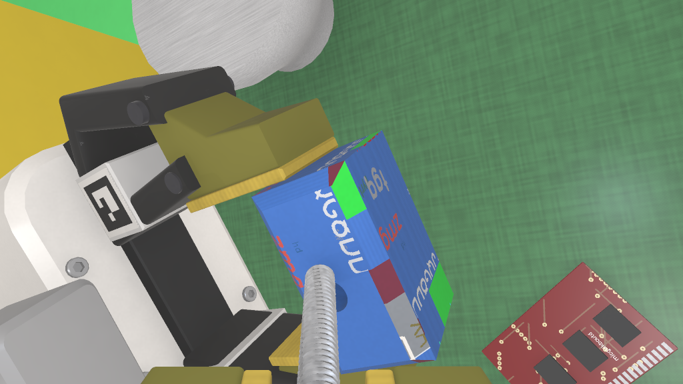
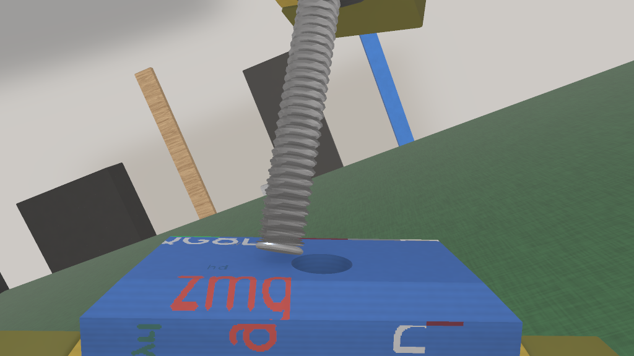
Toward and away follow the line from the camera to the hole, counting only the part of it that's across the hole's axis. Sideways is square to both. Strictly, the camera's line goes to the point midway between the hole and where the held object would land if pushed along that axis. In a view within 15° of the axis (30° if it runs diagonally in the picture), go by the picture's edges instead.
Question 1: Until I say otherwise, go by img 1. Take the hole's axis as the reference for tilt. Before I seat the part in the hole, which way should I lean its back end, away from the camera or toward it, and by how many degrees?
Away from the camera, by 14 degrees.
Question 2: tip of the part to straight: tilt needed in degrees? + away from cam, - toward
-14°
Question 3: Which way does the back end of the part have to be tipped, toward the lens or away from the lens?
Away from the lens
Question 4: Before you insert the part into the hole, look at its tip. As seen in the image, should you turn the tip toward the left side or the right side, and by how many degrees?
The right side, 18 degrees
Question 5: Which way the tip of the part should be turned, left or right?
It should be turned to the right.
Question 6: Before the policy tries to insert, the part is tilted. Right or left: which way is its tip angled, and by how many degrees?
Left, 18 degrees
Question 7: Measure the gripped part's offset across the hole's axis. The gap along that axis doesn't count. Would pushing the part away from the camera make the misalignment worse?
No
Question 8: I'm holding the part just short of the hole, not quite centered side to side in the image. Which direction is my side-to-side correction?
Rightward.
